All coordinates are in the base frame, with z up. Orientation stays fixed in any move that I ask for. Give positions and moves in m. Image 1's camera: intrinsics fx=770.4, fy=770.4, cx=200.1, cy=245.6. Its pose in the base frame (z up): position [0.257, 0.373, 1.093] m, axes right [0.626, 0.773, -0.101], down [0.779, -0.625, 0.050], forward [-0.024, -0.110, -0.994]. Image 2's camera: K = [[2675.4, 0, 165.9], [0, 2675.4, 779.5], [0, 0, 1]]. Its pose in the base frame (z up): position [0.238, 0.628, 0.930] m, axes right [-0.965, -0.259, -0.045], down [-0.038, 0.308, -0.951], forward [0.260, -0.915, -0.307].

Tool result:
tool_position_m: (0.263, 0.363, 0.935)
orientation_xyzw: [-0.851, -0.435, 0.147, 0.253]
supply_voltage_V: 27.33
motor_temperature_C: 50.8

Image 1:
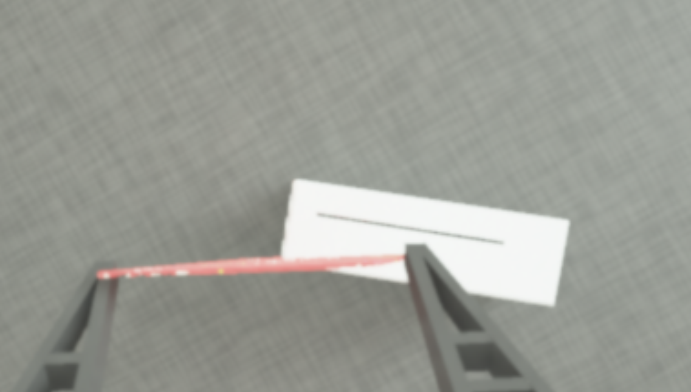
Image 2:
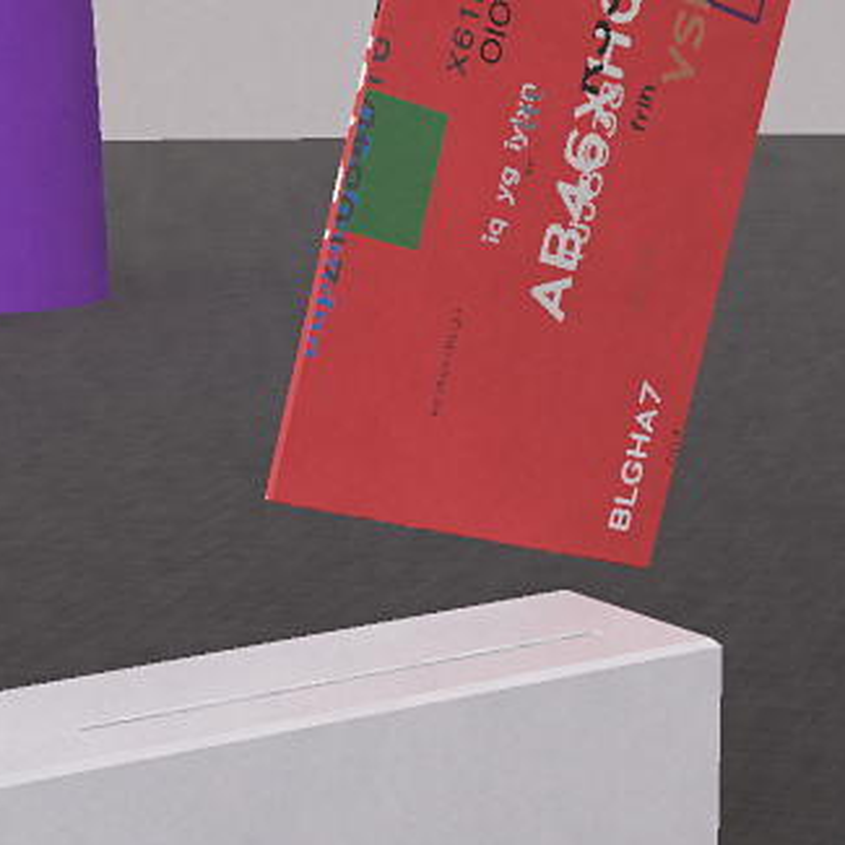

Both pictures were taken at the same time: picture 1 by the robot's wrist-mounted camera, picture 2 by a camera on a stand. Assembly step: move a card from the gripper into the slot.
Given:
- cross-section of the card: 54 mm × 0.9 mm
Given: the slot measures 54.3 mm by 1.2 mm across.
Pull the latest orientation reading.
[-0.851, -0.435, 0.147, 0.253]
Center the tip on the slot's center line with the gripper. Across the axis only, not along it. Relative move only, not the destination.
(0.007, 0.022, 0.000)
